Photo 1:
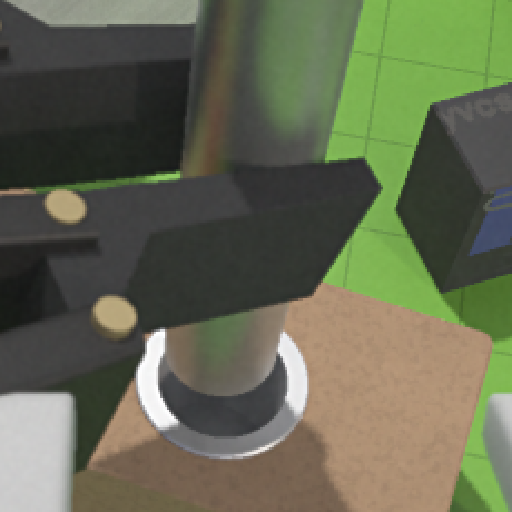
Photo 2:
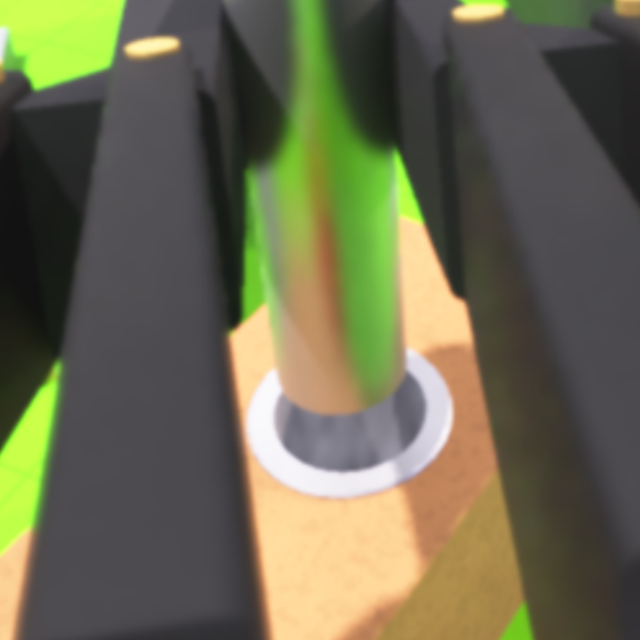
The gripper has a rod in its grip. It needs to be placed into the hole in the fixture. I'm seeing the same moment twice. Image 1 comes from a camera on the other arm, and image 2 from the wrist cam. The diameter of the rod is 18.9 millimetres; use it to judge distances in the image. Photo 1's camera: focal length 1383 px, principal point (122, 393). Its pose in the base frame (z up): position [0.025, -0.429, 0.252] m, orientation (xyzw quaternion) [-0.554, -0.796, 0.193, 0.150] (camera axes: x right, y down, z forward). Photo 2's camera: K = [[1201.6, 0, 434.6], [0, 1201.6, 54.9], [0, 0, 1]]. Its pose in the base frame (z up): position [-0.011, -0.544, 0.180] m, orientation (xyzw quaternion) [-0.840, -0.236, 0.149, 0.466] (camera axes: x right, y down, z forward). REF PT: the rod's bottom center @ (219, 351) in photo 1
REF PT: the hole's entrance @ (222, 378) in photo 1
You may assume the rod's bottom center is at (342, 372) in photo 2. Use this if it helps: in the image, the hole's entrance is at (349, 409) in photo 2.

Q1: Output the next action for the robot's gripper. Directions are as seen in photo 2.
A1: It's lined up and straight, so slide it straight in.

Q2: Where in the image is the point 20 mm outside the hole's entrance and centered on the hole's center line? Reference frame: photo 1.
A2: (233, 318)

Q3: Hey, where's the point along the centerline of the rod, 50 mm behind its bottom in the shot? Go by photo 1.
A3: (251, 167)

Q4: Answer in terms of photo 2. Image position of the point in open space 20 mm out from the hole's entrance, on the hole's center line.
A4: (340, 309)

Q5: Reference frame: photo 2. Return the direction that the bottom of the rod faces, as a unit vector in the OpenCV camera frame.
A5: [0.03, 0.85, 0.52]

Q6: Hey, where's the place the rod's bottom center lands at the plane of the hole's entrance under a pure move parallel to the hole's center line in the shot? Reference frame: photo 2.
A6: (346, 416)

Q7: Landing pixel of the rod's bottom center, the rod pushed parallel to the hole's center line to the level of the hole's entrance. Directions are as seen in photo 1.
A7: (214, 378)

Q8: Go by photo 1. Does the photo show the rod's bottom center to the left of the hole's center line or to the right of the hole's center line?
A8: left

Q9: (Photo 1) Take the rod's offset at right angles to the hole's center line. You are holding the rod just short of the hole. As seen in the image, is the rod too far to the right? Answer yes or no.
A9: No
